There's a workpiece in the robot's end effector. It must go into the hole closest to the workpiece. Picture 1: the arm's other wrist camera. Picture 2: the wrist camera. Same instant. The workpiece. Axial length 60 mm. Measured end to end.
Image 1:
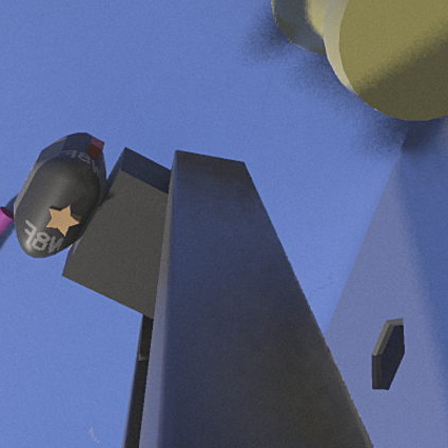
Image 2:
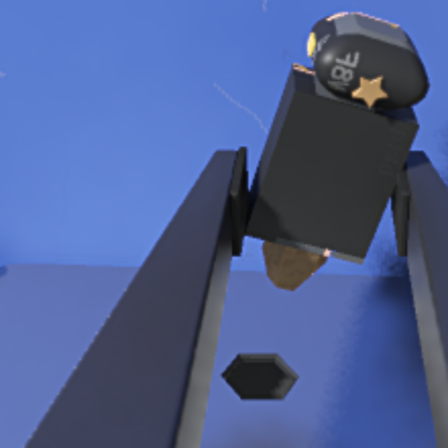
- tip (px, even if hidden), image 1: (287, 305)
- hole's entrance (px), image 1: (387, 353)
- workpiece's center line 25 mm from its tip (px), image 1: (183, 254)
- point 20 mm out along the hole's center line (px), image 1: (299, 328)
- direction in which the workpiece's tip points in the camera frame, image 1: [0.87, 0.45, 0.21]
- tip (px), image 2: (284, 280)
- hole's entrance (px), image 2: (260, 375)
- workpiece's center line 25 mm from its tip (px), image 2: (321, 181)
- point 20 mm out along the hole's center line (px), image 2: (270, 301)
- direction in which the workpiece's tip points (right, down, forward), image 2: [-0.33, 0.87, 0.37]
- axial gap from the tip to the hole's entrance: 23.1 mm
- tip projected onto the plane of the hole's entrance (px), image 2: (272, 366)
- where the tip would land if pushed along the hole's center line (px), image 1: (388, 334)
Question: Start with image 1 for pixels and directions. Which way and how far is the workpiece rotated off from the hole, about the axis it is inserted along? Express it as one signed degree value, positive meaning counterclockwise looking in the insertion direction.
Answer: -4°
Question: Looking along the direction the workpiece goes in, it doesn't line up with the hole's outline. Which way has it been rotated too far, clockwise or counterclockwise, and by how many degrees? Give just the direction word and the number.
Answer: clockwise 4
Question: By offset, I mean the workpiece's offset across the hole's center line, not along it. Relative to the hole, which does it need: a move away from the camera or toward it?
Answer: toward
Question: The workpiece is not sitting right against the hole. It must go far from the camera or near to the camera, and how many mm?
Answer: Near to the camera, by 2.0 mm.
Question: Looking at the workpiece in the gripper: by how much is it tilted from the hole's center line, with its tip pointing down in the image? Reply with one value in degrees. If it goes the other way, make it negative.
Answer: 10
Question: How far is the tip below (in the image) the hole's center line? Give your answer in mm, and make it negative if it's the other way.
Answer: -3.9
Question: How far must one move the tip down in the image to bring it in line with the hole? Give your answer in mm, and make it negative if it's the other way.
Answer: 3.9
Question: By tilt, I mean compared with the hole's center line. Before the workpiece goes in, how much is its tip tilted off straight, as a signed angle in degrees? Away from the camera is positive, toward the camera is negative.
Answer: +5°
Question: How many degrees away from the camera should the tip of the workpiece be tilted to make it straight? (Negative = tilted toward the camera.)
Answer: -5°
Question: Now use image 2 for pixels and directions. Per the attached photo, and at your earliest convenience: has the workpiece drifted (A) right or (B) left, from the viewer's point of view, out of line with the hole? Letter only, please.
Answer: A
